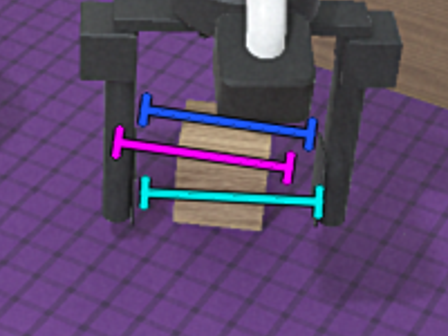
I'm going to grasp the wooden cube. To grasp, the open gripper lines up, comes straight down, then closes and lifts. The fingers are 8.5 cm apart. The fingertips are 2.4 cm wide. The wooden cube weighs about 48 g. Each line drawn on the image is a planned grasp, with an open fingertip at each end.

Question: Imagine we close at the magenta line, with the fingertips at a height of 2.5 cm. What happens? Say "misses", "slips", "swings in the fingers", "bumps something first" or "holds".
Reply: holds
